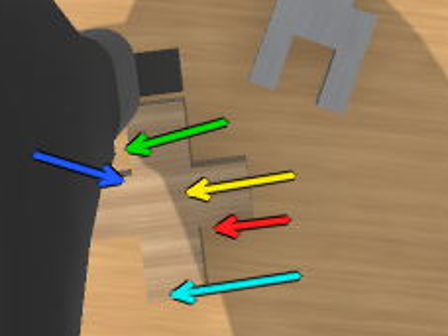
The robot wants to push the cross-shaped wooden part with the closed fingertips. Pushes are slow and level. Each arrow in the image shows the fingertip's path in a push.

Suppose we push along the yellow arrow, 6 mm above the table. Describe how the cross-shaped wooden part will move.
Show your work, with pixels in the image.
The push goes from [292, 175] to [190, 192].
In the image, it goes mostly left.
The center of mass is at [166, 197].
The push's line passes through the center of mass.
Pushing left, through the center of mass, slides it with almost no turn.
Answer: It slides along with almost no turn.
